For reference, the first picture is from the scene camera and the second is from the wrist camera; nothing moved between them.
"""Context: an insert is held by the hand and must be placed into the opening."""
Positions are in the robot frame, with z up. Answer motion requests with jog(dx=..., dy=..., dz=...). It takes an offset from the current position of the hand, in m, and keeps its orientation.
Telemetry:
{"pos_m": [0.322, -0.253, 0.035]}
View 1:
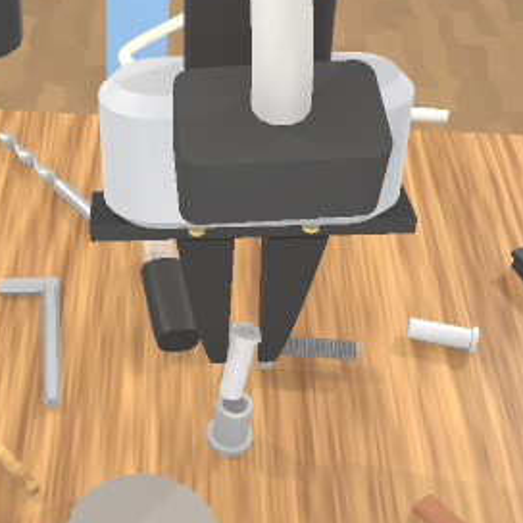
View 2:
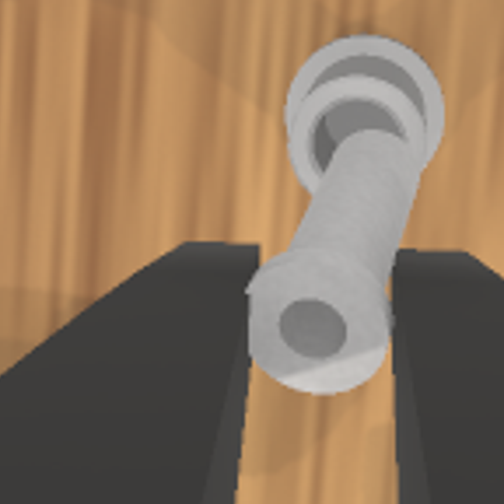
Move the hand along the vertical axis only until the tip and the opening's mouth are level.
jog(dx=0.000, dy=0.000, dz=-0.003)
